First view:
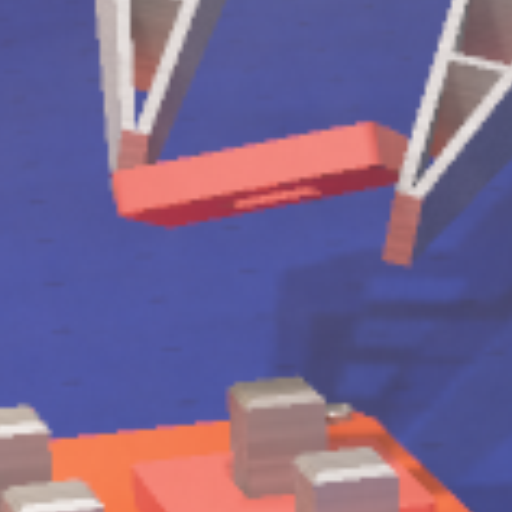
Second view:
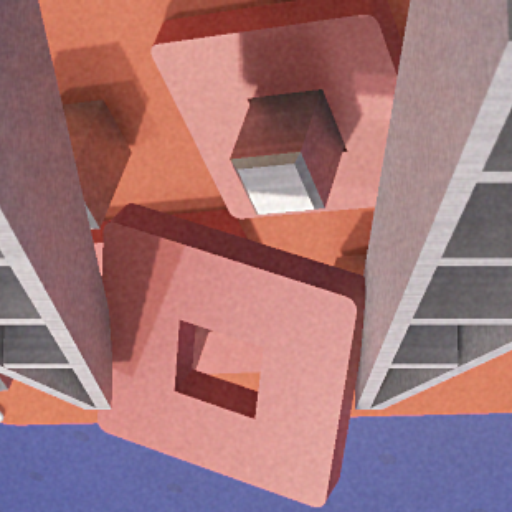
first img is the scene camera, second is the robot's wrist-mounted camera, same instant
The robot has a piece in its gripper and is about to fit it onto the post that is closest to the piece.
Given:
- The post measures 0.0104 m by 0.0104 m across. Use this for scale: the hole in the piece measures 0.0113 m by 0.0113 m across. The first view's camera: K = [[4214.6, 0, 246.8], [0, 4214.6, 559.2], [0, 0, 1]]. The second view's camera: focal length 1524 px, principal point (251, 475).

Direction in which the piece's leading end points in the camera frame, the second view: [0.40, -0.58, 0.71]
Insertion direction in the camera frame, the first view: [0.05, 0.95, 0.30]

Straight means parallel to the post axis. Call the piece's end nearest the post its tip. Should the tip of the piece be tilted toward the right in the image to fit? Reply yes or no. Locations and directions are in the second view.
no

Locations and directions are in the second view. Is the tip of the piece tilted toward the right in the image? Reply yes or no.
yes
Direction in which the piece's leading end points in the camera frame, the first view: [0.18, 0.98, 0.01]

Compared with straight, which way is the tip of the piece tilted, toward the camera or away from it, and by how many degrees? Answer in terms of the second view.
Away from the camera, 13°
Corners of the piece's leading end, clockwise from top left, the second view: (124, 198), (374, 277), (338, 485), (115, 407)

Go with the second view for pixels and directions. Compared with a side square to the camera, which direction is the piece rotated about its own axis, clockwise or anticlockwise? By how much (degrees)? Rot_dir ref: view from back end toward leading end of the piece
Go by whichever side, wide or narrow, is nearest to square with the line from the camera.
25° anticlockwise
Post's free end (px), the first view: (275, 387)
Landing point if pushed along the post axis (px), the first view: (280, 393)
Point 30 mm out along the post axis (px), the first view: (264, 155)

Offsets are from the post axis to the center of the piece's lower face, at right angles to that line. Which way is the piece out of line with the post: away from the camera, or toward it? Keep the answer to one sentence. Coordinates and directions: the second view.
It is out of line away from the camera.

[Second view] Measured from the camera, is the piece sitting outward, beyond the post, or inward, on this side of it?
Outward
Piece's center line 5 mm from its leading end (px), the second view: (219, 368)

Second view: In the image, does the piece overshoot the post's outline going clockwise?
Yes.

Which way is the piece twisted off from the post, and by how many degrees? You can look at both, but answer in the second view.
Clockwise, 21°
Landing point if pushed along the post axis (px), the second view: (282, 206)
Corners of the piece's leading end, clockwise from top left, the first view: (116, 217), (380, 165), (416, 180), (167, 228)
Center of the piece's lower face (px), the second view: (235, 347)
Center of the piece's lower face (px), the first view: (270, 198)
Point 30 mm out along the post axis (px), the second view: (218, 359)
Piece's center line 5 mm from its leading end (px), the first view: (263, 158)
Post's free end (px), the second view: (275, 189)
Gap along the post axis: 25 mm
